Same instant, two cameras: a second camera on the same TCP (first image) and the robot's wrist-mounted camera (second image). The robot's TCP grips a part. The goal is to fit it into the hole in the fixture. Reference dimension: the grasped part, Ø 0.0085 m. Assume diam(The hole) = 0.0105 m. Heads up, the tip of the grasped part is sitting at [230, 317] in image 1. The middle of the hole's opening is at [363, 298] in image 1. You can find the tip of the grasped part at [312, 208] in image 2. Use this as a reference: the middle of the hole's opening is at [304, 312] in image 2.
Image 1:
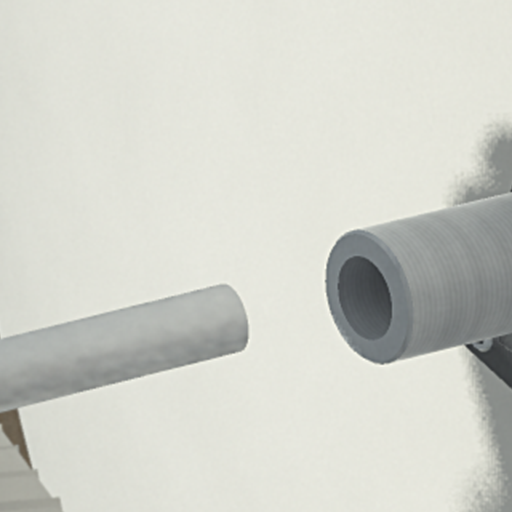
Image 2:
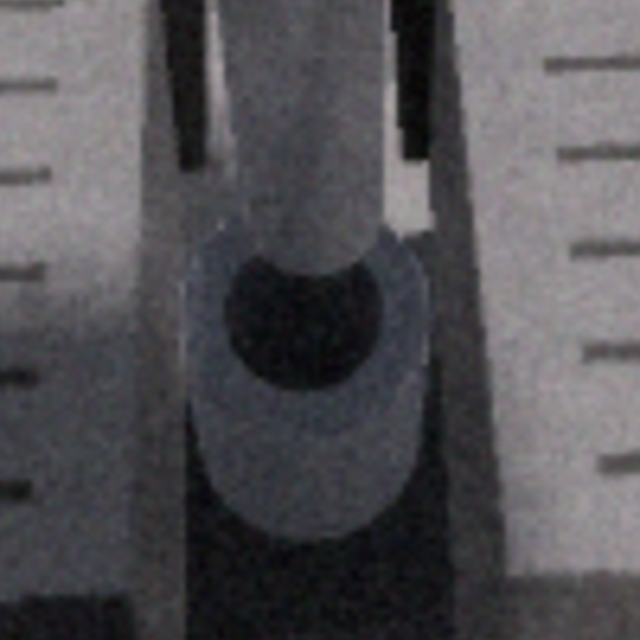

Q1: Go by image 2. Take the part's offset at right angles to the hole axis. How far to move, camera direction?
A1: 1 mm toward the camera.
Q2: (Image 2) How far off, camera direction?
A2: 1 mm too far from the camera.
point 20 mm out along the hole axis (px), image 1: [207, 336]
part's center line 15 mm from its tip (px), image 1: [111, 347]
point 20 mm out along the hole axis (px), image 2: [299, 210]
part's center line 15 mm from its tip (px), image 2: [307, 116]
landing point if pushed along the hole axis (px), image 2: [315, 292]
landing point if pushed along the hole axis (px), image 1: [359, 286]
